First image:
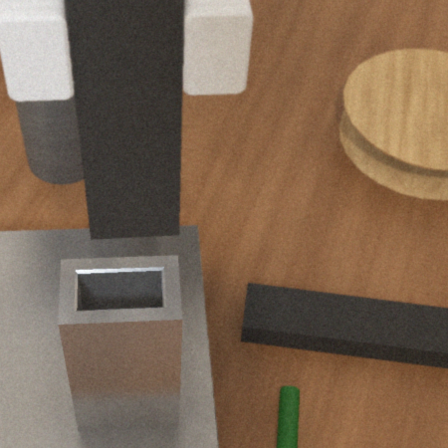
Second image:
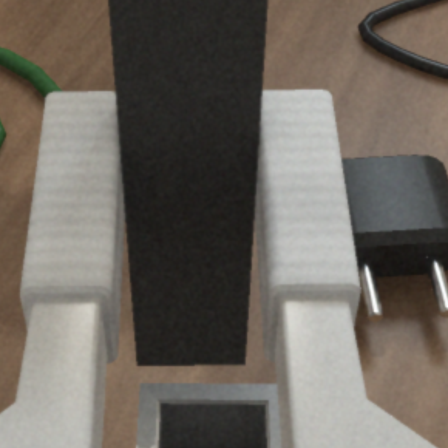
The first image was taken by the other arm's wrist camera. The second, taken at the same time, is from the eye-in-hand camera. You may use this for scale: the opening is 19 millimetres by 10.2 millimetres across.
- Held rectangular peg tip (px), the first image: [134, 221]
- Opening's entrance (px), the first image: [120, 288]
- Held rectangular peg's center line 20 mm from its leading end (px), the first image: [130, 146]
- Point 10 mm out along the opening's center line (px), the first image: [118, 260]
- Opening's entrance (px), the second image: [212, 428]
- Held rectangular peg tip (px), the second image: [190, 343]
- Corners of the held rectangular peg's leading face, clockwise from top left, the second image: [138, 321], [243, 320], [245, 365], [136, 366]
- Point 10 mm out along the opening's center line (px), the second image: [213, 399]
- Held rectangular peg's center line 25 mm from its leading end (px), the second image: [190, 245]
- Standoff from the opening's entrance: 2.4 cm
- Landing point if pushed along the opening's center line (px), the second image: [191, 419]
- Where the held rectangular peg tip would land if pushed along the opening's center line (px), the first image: [137, 294]
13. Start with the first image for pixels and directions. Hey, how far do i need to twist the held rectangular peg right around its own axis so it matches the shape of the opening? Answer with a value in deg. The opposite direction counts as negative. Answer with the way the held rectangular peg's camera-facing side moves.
-1
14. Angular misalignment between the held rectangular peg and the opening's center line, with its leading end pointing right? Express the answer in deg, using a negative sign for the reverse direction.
0
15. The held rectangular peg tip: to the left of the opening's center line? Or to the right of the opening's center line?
Right
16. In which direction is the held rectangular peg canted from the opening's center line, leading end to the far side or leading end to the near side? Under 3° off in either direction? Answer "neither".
neither
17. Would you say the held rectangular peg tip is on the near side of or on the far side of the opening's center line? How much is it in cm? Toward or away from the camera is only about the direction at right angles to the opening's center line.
0.2 cm to the near side
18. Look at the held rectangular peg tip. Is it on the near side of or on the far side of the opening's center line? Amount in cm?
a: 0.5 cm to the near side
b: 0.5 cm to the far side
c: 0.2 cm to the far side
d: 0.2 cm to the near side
d
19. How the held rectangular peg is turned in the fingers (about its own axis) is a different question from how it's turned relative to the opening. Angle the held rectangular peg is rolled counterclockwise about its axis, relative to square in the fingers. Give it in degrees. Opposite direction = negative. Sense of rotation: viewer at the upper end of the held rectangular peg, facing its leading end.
0
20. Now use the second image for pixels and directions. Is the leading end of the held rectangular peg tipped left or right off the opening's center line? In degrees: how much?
0°
